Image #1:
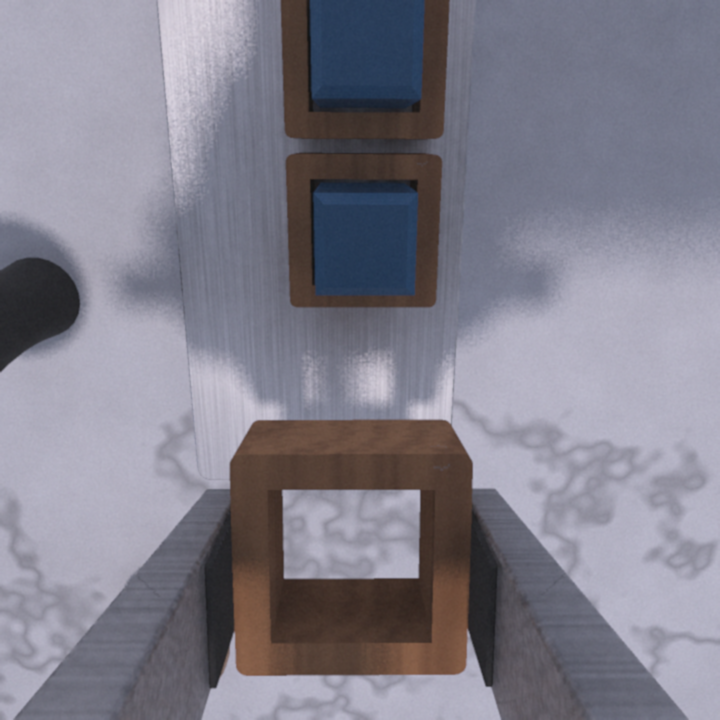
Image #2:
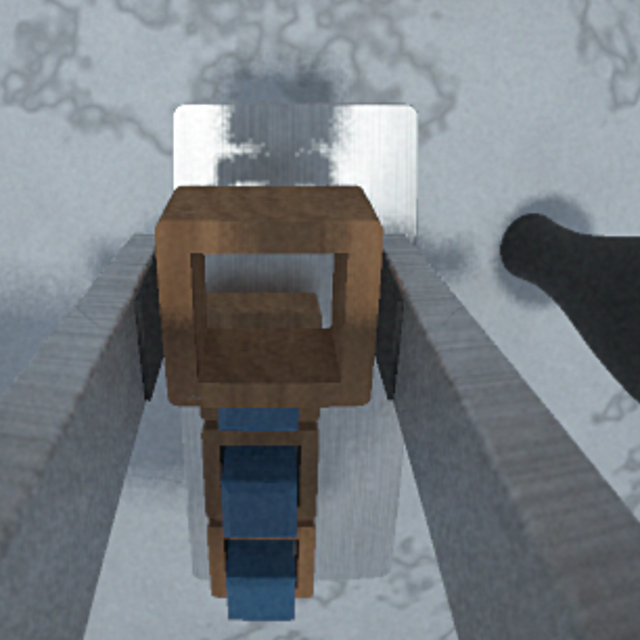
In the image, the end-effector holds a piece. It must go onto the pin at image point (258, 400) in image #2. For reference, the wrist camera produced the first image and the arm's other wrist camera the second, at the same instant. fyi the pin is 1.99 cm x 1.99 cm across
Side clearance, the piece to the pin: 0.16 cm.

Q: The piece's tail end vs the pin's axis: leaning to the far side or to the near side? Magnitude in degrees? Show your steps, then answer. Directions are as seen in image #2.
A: Leading end at (269, 273)
10 mm back along its center line: (269, 298)
If it were straight, that would be at (268, 289)
The difference has a component of 9.3 px to the far side
At about 5.7 px/mm, that's 9.3 / 5.7 = 1.6 mm
Its tail end leans asin(1.6 / 10) = 9° that way, so its leading end points to the near side
=> Far side, 9 degrees
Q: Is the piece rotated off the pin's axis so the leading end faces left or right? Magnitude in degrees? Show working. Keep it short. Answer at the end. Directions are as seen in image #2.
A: Leading end at (269, 273)
10 mm back along its center line: (269, 298)
If it were straight, that would be at (268, 289)
The difference has a component of 0.6 px right
At about 6.06 px/mm, that's 0.6 / 6.06 = 0.1 mm
Its tail end leans asin(0.1 / 10) = 1° that way, so its leading end points left
=> Left, 1 degree
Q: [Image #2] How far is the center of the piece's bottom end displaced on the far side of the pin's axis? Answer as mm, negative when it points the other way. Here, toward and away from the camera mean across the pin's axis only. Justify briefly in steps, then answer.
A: Leading end at (269, 273), pin at (258, 400)
Gap along the axis ≈ 29.0 mm
Pushed straight on, it lands at (269, 239)
Its miss has a component of 161.1 px to the near side
Scale that way ≈ 3.94 px/mm
Offset = 161.1 / 3.94 = 40.9 mm
=> -40.9
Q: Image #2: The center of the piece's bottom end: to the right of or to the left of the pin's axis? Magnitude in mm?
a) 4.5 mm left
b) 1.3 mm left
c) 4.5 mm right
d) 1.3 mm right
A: d
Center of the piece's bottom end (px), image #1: (351, 514)
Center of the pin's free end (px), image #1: (365, 247)
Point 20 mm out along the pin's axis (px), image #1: (368, 266)
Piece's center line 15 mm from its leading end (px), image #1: (351, 556)
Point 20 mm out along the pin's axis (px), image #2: (256, 441)
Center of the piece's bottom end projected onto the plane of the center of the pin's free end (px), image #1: (350, 438)
